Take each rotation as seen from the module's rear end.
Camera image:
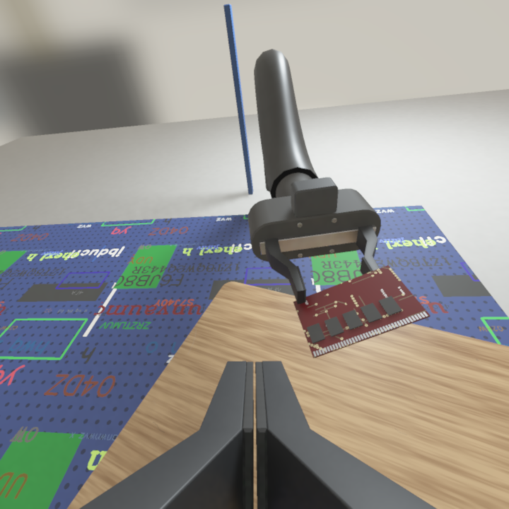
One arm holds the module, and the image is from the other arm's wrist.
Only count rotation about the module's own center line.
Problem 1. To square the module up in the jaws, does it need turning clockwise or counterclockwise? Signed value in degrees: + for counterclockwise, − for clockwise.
15
